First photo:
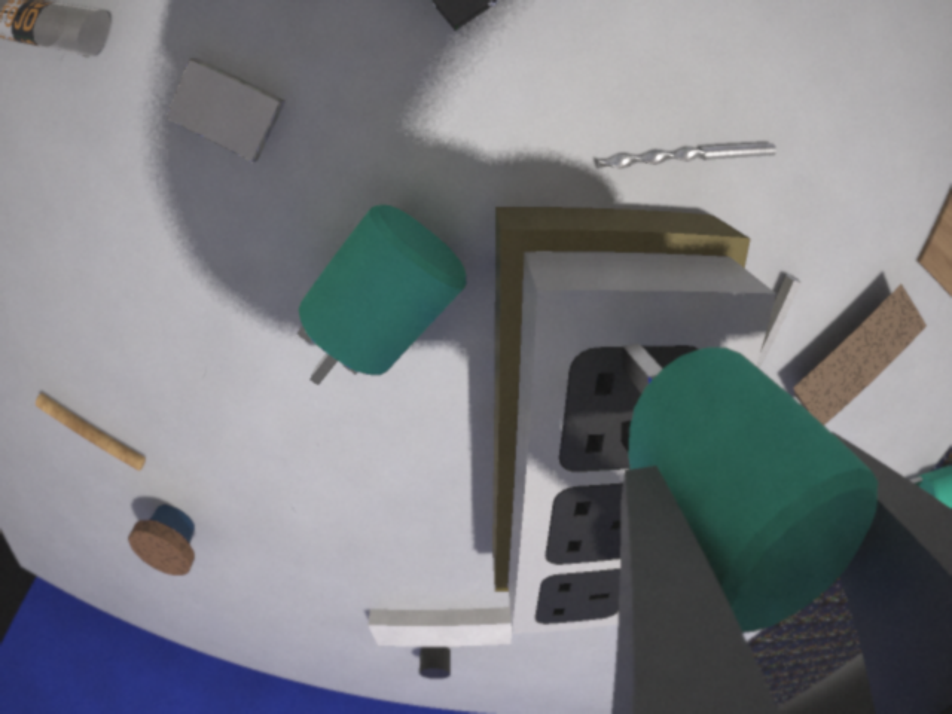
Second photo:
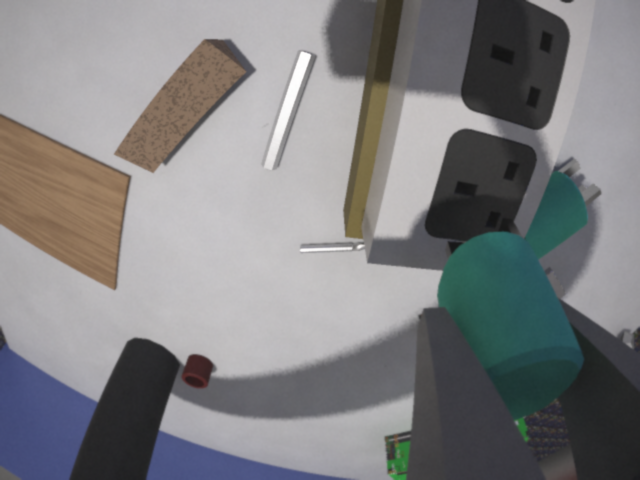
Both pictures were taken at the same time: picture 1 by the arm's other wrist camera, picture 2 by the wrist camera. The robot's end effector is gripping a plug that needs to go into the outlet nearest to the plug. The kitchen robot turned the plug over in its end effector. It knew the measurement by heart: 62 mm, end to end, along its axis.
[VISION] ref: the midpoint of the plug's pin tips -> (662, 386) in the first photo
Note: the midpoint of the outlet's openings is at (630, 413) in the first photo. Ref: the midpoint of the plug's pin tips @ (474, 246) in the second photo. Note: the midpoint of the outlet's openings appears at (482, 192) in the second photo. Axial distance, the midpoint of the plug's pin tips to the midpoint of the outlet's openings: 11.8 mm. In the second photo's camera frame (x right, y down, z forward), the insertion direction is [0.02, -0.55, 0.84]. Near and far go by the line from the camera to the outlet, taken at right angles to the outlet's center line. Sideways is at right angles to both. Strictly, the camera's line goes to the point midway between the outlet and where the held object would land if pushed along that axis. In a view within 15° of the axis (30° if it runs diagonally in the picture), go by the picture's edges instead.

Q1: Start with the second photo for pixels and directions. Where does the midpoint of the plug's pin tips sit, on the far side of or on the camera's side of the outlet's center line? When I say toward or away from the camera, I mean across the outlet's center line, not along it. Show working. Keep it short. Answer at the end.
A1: The second photo: tip at (474, 246), outlet at (482, 192)
The first photo: tip at (662, 386), outlet at (630, 413)
Let g be the gap along the axis, d the offset away from the second photo's camera, and s the offset to the right in the second photo
s ≈ -15.4 mm
In the second photo it looks 12.8 mm out along the axis: 0.58 g + 0.81 d + 0.08 s = 12.8
In the first photo it looks -2.8 mm out along the axis: 0.67 g - 0.67 d + 0.31 s = -2.8
Solving: g = 11.8 mm, d = 8.9 mm
Answer: far side
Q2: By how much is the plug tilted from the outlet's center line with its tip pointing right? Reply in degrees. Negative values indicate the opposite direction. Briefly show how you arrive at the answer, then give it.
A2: Tip at (474, 246)
50 mm back along its center line: (510, 359)
If it were straight, that would be at (530, 350)
The difference has a component of 21.4 px left
At about 3.58 px/mm, that's 21.4 / 3.58 = 6.0 mm
Its tail end leans asin(6.0 / 50) = 7° that way, so its tip points right
Answer: 7
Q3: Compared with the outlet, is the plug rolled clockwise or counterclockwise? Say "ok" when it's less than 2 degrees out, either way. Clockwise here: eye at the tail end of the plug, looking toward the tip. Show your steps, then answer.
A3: Across its tip, its midline runs from (446, 244) to (500, 248)
Matched to the outlet, that would run from (447, 241) to (499, 251)
So it's rolled about 7° counterclockwise
Answer: counterclockwise
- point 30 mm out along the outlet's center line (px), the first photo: (662, 487)
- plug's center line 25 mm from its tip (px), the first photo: (709, 444)
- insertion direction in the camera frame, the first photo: [-0.02, -0.52, 0.85]
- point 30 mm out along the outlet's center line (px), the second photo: (518, 233)
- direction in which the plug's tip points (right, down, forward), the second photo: [0.13, -0.60, 0.79]
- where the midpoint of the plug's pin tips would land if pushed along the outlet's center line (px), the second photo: (464, 230)
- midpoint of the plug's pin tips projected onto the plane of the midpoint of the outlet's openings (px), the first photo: (648, 362)
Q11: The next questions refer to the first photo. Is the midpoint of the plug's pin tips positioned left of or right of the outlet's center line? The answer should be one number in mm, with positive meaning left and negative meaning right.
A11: -11.2
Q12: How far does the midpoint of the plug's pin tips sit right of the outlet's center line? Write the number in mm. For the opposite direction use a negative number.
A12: 11.2
